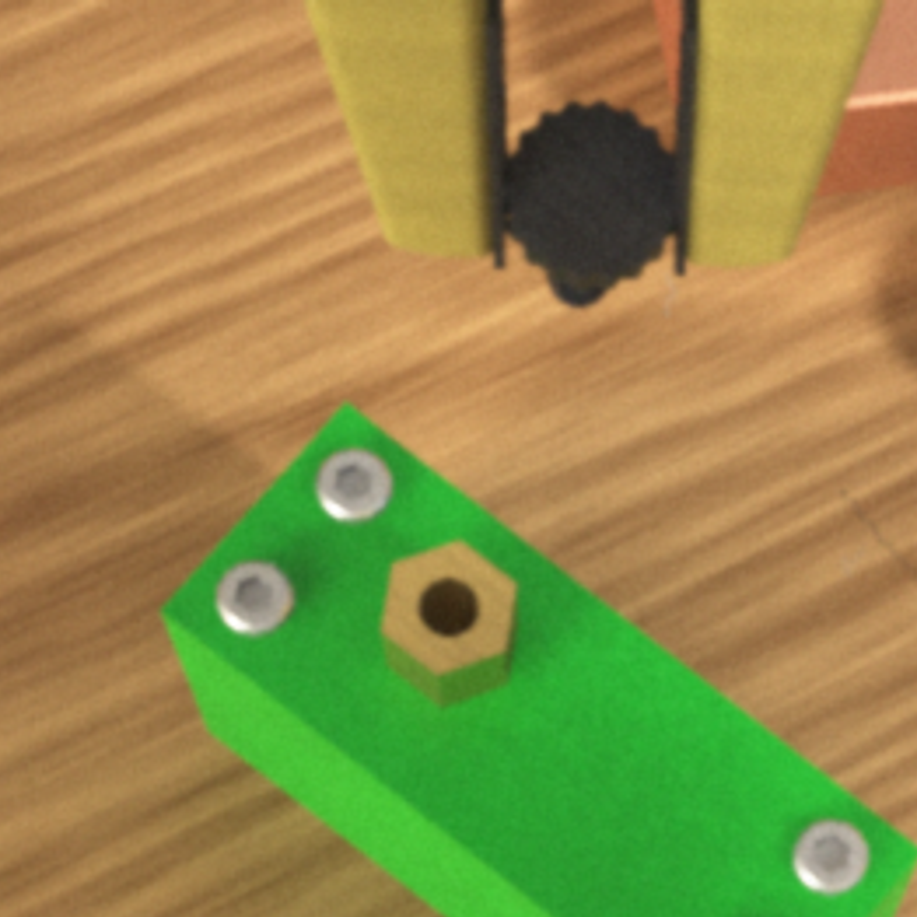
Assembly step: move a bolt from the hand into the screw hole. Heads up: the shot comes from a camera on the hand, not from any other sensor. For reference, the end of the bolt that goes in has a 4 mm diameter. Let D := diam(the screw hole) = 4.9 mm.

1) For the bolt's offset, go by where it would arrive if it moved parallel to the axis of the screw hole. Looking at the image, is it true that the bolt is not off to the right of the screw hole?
No

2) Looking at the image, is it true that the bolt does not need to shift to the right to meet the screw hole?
Yes

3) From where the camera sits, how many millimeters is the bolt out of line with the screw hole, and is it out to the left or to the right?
10.2 mm, to the right

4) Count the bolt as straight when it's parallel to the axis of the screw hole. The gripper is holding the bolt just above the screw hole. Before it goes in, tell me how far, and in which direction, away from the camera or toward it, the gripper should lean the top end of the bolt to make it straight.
13 degrees, away from the camera

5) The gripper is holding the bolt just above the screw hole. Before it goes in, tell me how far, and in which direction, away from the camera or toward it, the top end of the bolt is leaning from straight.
13 degrees, toward the camera
